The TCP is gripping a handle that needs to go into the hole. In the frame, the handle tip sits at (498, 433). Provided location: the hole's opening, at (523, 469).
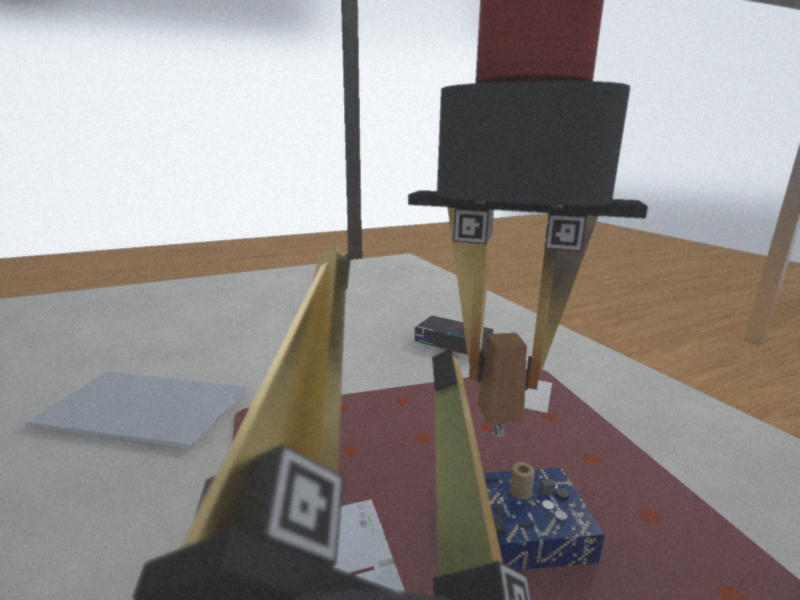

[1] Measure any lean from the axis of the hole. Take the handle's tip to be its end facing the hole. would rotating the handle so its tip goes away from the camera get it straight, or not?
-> no
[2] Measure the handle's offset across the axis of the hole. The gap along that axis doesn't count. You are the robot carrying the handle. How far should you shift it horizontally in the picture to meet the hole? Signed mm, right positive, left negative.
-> +16.6 mm
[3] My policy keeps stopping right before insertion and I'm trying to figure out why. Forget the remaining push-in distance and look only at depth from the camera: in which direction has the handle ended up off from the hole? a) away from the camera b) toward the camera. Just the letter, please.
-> a
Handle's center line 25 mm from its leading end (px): (501, 397)
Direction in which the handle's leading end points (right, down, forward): [0.00, 0.93, 0.37]
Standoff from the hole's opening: 17.3 mm
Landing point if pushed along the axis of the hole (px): (495, 457)
